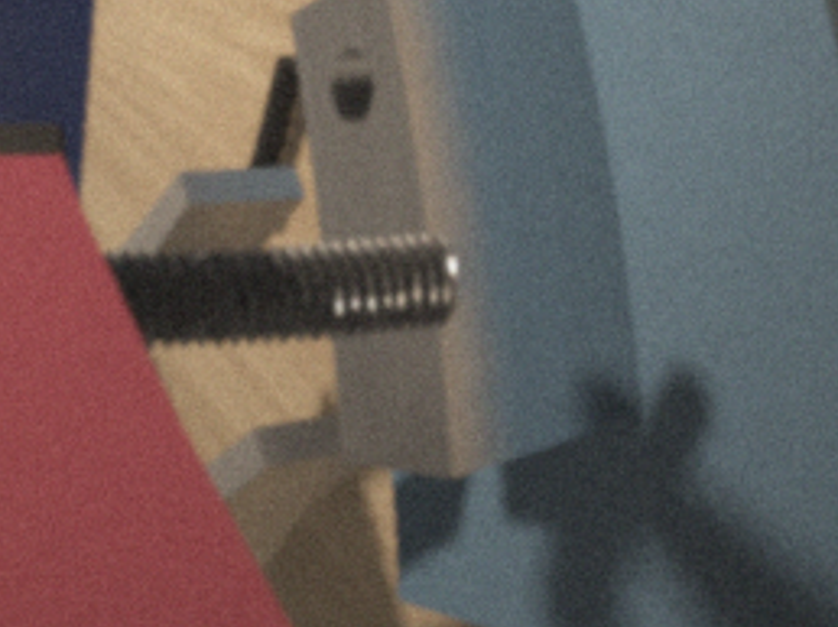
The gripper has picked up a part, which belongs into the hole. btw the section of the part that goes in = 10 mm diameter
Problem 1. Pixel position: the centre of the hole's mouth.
(351, 86)
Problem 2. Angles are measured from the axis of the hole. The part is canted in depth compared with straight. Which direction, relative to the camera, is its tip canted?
Toward the camera
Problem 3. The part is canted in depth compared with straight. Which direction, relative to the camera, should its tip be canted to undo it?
Away from the camera
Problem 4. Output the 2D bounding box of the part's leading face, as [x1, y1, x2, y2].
[423, 234, 461, 328]
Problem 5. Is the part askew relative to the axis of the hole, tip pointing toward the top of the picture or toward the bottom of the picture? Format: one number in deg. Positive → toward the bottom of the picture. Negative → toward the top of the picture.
3
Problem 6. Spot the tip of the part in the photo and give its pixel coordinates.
(441, 281)
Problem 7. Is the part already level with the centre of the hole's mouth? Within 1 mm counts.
No
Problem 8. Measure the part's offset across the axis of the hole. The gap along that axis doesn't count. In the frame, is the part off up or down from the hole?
down
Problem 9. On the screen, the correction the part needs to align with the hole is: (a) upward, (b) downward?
(a) upward
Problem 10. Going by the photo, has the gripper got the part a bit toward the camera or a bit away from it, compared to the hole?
A bit toward the camera, 29.9 mm.
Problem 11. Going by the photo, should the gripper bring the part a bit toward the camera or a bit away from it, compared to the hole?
A bit away from the camera, 29.9 mm.
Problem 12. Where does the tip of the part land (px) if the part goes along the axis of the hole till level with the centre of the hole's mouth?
(517, 265)
